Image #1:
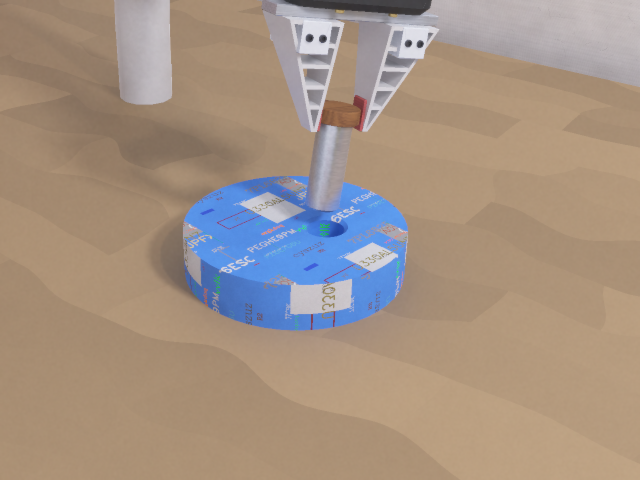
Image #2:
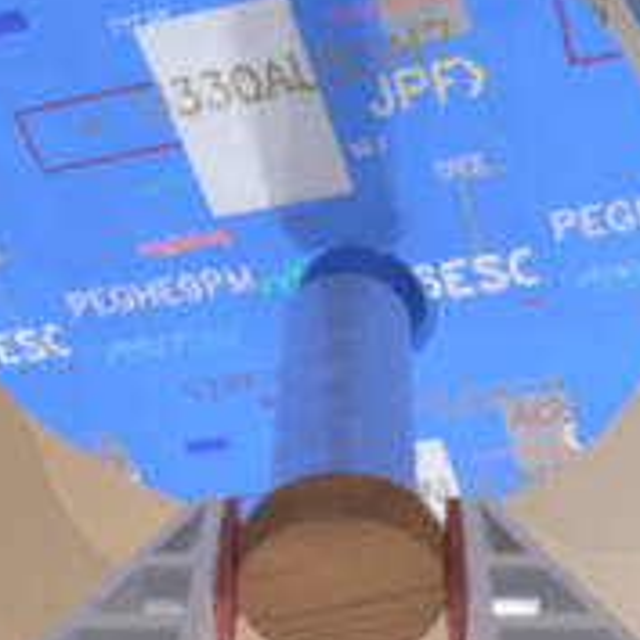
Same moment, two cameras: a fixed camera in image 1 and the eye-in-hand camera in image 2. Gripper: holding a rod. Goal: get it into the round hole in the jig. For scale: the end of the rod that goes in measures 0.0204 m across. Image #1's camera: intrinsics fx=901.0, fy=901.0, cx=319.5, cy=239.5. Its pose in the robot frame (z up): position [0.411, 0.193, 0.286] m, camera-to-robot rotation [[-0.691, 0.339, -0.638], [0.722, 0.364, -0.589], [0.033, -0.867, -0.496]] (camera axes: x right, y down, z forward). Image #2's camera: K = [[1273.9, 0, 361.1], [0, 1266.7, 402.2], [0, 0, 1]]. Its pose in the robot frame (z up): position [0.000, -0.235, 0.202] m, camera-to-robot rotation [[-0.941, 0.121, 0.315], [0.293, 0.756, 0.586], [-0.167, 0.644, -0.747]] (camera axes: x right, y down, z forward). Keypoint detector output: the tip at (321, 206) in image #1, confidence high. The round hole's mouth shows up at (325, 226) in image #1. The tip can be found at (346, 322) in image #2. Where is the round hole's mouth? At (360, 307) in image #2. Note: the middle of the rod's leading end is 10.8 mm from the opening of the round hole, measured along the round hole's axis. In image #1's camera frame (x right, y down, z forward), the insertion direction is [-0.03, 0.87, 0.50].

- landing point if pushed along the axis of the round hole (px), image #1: (321, 222)

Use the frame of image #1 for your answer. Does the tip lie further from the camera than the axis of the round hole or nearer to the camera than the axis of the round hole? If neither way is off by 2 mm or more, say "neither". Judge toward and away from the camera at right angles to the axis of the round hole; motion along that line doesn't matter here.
further

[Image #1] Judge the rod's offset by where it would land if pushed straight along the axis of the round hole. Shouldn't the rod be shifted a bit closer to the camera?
Yes
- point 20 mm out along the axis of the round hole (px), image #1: (326, 196)

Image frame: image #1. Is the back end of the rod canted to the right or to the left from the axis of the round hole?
right

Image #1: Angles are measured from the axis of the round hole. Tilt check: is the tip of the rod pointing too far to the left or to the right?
left

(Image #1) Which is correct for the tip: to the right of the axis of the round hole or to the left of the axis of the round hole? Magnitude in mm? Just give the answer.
left, 3 mm

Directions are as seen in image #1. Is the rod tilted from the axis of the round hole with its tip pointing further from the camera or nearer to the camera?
nearer

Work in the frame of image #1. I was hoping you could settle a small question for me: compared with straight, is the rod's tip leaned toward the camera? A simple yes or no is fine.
Yes
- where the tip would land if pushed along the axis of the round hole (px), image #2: (357, 284)
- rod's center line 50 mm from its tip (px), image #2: (342, 534)
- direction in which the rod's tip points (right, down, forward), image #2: [0.00, -0.60, 0.80]
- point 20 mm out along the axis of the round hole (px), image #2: (338, 381)
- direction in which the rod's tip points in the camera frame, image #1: [-0.15, 0.92, 0.37]
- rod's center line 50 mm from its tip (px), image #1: (334, 124)

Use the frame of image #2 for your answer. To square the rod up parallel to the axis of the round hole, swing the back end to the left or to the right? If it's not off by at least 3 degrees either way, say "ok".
left

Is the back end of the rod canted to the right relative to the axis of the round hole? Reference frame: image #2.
yes
